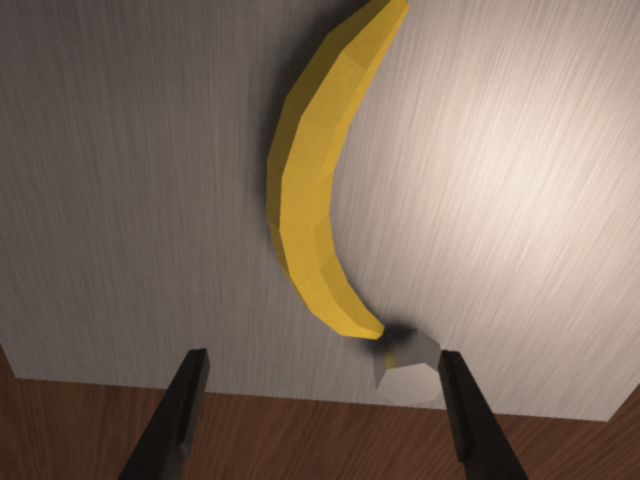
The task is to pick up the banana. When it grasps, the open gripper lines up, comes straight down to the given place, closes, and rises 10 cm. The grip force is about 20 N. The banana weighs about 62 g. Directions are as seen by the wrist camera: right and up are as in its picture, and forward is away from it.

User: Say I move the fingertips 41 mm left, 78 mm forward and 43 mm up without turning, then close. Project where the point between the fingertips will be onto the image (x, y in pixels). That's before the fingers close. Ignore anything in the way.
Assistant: (226, 215)

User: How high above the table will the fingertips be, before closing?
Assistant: 11 mm

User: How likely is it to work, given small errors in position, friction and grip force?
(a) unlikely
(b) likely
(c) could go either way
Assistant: a

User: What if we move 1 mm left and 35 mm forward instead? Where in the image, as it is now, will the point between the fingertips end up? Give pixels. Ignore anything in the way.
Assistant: (320, 333)

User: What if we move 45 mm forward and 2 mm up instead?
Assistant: (322, 322)

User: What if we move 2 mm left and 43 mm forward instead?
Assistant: (318, 328)
